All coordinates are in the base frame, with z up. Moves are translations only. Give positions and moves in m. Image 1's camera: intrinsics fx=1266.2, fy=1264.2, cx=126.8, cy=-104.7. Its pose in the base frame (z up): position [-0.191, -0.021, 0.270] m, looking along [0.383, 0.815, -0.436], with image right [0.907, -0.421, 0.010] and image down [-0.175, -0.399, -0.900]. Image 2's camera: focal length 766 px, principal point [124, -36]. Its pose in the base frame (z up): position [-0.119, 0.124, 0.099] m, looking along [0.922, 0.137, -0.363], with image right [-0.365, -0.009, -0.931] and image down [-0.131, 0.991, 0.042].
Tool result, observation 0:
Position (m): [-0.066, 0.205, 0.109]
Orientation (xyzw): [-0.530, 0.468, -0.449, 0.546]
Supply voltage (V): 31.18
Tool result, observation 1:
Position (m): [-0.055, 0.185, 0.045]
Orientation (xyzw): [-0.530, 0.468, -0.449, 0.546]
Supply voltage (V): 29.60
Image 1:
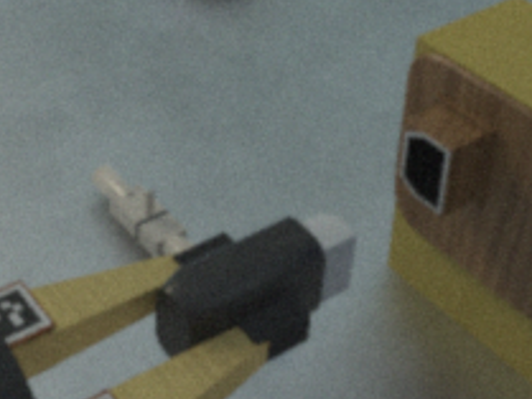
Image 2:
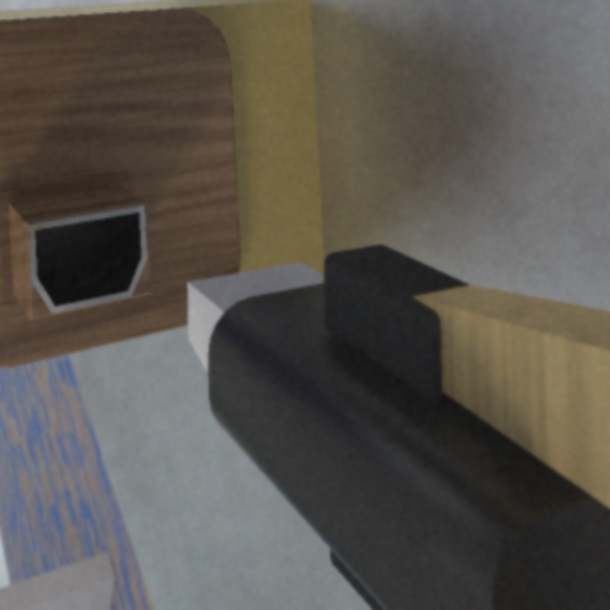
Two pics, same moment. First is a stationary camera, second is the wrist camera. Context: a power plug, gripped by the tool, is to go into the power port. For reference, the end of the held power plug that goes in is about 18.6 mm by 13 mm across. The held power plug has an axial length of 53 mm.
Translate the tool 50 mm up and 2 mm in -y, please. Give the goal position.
[-0.055, 0.183, 0.095]
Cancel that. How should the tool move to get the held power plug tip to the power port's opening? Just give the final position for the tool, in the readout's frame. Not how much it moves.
[-0.027, 0.188, 0.059]
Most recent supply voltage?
29.60 V
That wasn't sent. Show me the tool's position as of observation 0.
[-0.066, 0.205, 0.109]
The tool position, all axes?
[-0.055, 0.185, 0.045]
